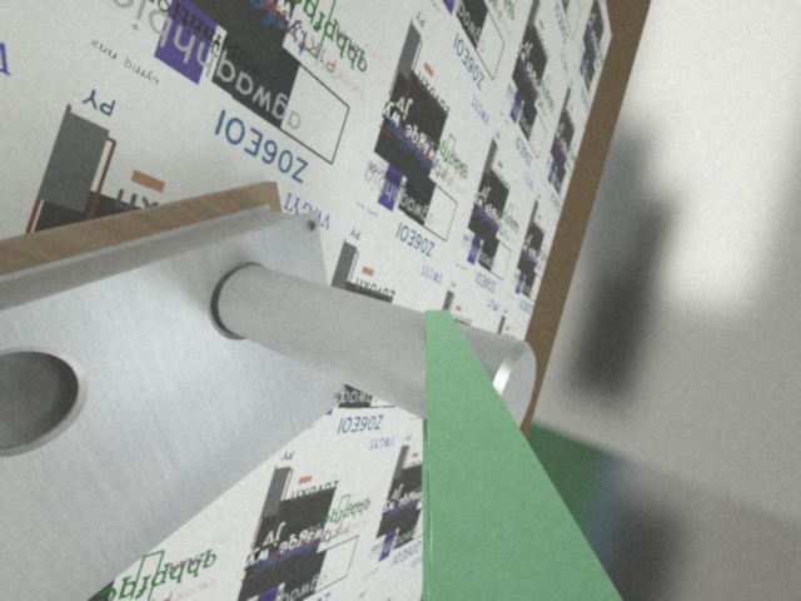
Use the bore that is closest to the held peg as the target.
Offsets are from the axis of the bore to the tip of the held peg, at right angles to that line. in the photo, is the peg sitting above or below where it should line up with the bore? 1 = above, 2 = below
1
